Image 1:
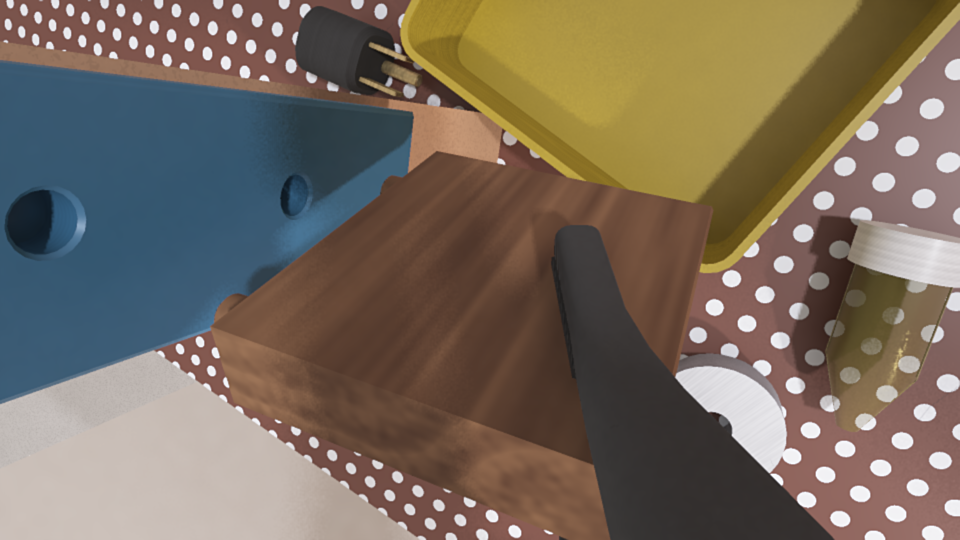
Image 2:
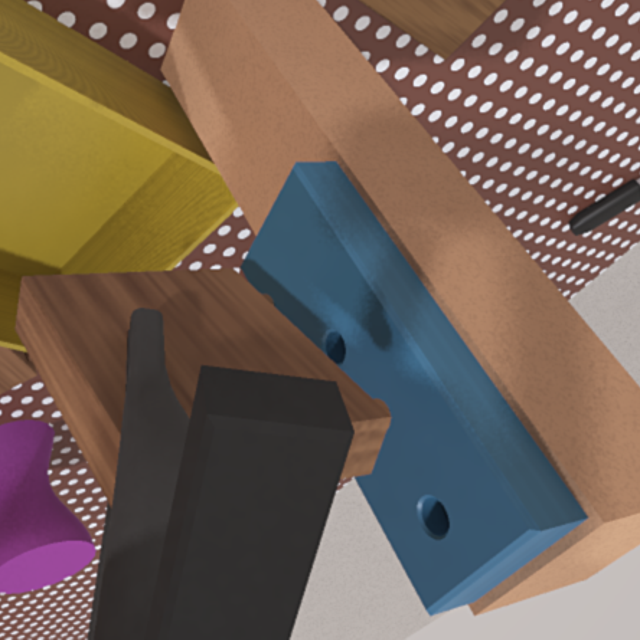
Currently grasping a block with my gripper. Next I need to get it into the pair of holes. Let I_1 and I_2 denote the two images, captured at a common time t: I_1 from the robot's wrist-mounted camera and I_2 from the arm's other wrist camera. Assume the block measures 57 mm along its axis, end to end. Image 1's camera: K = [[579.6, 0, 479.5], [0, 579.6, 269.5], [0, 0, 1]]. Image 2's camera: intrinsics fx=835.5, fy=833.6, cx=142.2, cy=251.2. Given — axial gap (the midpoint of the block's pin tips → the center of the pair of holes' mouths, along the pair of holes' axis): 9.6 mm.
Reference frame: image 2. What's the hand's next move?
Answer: Twist the block 20° clockwise, as seen from its tail end. Move the block 16.1 mm toward the bottom of the picture and 2.6 mm nearer to the camera. Then push it straight in.
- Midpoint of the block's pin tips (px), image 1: (321, 242)
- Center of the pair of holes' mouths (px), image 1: (200, 206)
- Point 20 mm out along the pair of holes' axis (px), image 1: (315, 235)
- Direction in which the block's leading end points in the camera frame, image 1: [-0.91, -0.25, 0.32]
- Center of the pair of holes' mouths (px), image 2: (379, 426)
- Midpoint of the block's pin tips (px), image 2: (319, 356)
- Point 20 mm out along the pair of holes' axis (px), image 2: (300, 440)
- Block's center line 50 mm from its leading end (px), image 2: (99, 377)
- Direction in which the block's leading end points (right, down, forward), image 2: [0.90, -0.02, 0.43]
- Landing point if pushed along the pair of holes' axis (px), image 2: (356, 351)
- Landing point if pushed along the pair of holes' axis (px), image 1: (274, 231)
